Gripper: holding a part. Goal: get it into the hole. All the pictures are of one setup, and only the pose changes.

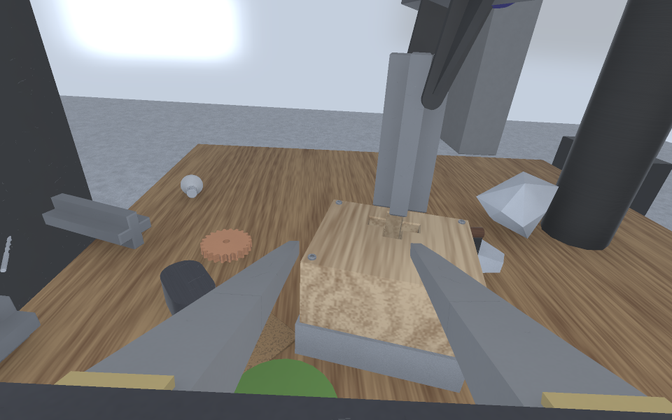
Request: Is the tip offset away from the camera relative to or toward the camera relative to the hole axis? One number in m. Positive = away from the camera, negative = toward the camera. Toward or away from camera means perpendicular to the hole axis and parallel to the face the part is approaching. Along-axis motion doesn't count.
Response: -0.003
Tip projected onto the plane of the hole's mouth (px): [396, 226]

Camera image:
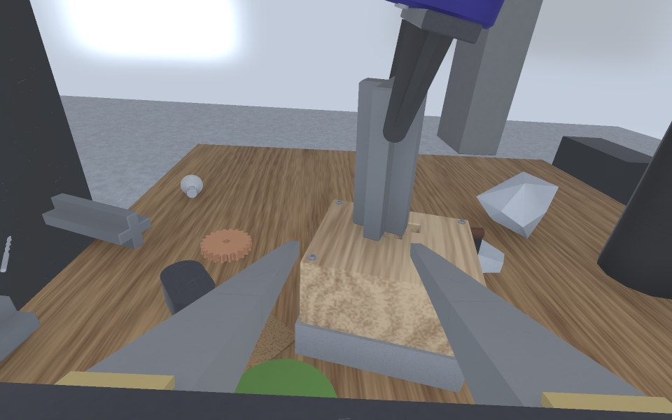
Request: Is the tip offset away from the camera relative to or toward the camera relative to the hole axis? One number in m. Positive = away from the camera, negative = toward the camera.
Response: -0.010
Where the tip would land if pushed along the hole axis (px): [379, 228]

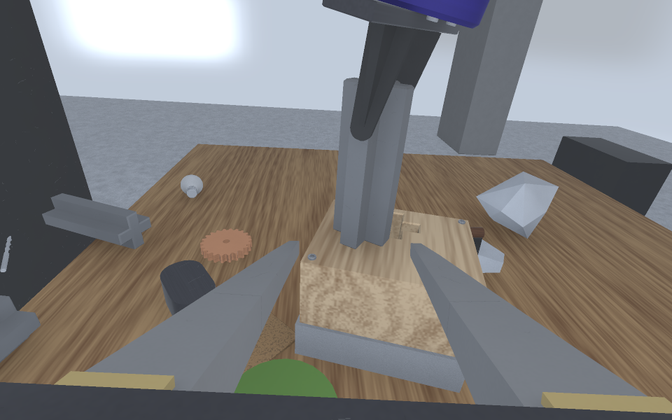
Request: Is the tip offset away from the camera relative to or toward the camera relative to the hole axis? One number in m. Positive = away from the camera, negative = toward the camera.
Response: -0.025
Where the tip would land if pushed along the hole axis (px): [360, 237]

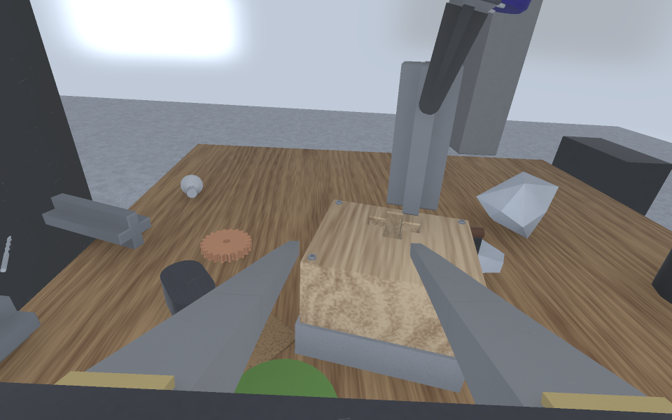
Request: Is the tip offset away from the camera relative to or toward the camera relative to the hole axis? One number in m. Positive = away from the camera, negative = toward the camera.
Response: 0.014
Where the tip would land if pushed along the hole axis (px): [409, 217]

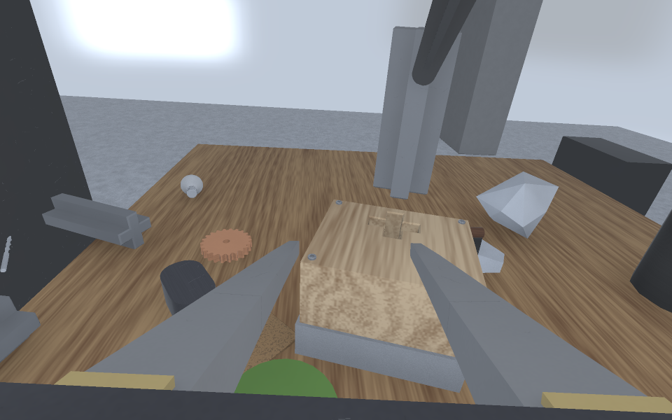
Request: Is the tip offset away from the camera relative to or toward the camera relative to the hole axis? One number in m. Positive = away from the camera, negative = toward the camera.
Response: 0.000
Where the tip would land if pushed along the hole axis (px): [393, 224]

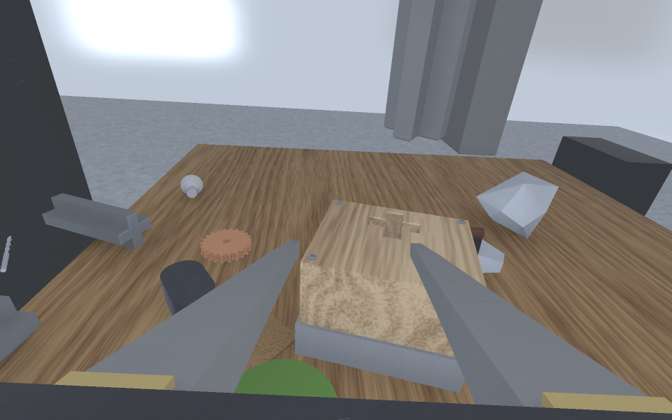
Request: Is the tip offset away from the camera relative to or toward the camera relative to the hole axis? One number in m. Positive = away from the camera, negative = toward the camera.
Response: -0.003
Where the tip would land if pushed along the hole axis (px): [396, 226]

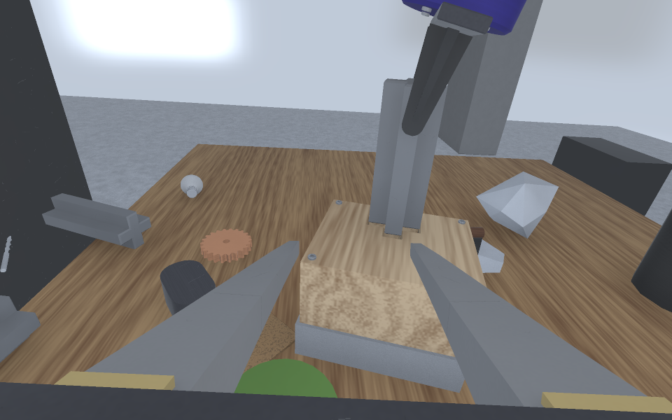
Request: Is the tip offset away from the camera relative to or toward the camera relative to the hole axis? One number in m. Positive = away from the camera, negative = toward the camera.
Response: 0.000
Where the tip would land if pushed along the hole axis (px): [393, 224]

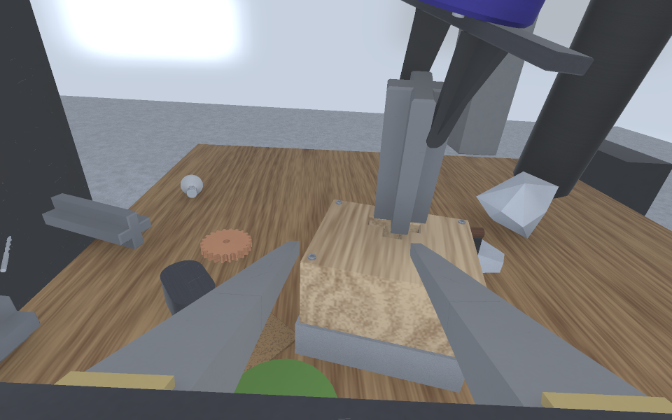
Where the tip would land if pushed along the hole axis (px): [397, 224]
